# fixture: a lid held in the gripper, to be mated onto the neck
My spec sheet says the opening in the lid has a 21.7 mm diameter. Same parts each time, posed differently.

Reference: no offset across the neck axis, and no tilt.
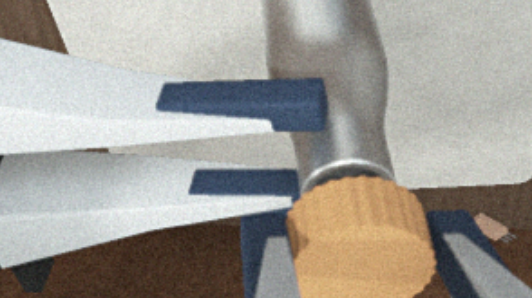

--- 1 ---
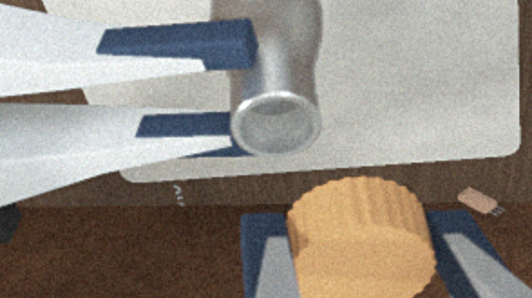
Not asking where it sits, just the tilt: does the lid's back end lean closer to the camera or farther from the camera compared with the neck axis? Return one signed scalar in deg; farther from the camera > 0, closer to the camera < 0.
0
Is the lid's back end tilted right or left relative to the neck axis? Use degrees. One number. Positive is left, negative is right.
0
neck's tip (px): [276, 127]

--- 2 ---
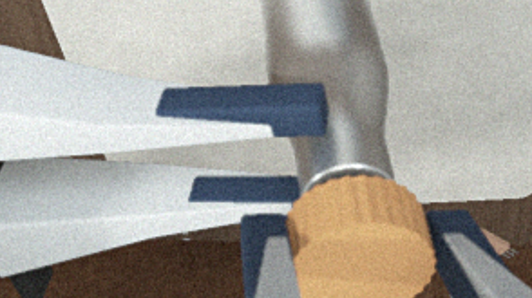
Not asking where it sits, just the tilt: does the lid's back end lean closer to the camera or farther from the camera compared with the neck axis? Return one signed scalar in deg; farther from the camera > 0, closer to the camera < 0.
0
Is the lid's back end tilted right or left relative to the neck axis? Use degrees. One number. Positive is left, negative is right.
0
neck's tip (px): [349, 200]

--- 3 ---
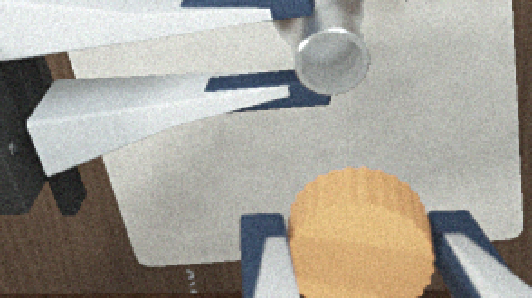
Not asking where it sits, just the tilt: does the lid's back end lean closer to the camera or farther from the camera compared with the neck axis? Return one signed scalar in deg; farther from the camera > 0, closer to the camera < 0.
-4
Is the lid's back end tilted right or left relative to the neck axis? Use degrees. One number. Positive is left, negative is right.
+7
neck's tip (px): [332, 63]

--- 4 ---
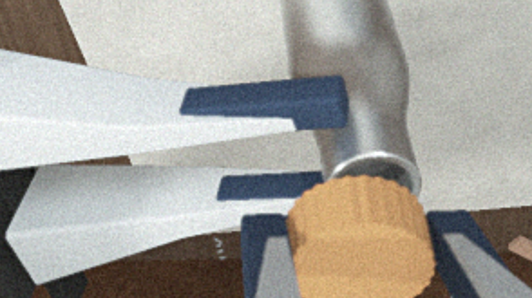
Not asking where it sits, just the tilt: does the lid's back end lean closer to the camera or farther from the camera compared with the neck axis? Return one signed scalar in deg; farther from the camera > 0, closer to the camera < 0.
+2
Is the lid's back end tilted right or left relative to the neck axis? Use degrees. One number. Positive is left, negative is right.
+2
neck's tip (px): [373, 189]

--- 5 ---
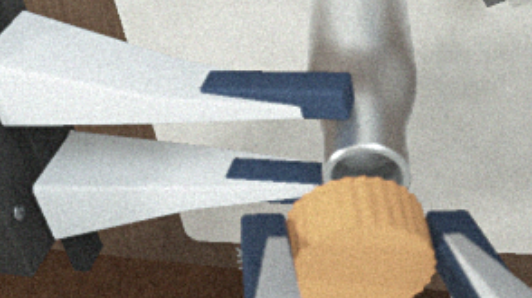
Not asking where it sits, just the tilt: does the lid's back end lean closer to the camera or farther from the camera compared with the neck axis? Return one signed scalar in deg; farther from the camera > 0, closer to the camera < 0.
+6
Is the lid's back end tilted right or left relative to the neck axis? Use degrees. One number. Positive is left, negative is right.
-6
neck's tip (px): [366, 179]

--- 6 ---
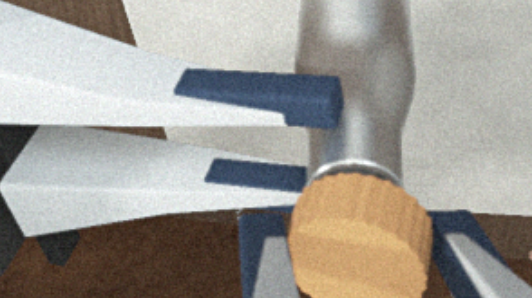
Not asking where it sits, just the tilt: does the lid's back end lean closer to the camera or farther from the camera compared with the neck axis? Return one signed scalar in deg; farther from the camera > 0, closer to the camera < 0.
-2
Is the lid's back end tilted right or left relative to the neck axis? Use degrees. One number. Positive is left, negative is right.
+10
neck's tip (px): [354, 195]
